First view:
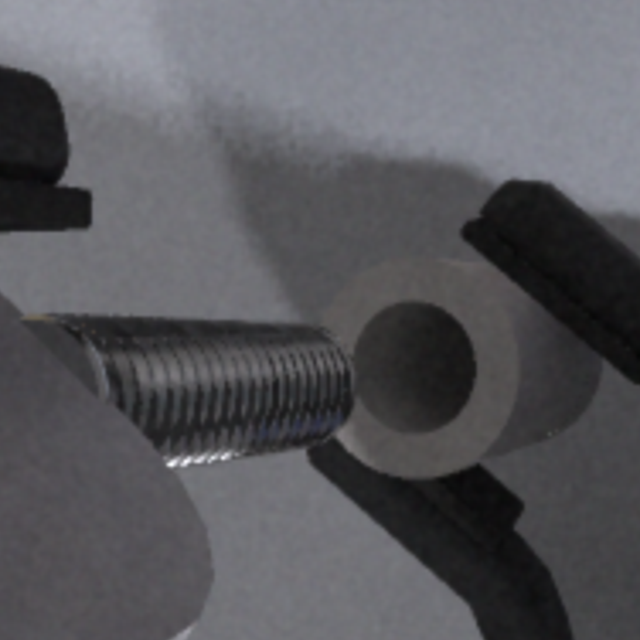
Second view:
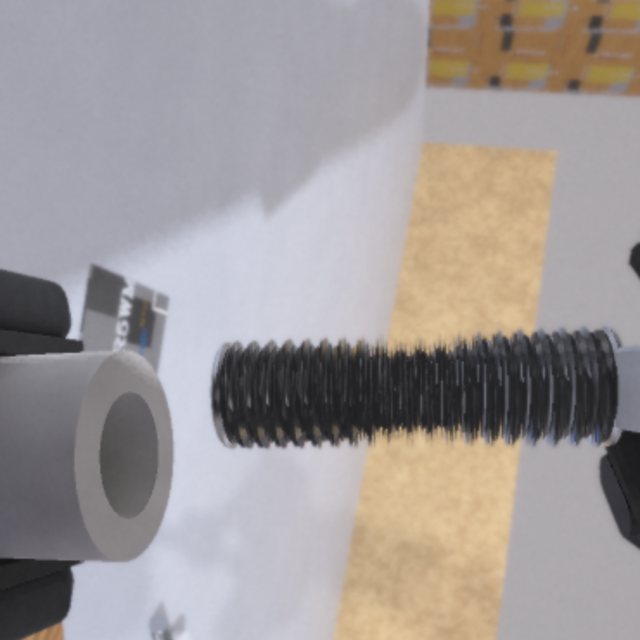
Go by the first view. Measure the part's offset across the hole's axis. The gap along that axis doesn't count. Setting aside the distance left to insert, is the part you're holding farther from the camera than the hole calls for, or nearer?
Farther

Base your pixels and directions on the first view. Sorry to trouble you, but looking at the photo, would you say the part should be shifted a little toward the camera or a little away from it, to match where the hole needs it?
toward

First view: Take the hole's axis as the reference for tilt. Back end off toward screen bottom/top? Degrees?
Toward screen top, 2°

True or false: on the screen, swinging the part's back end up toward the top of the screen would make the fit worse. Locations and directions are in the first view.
True

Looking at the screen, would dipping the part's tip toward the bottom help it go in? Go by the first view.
No
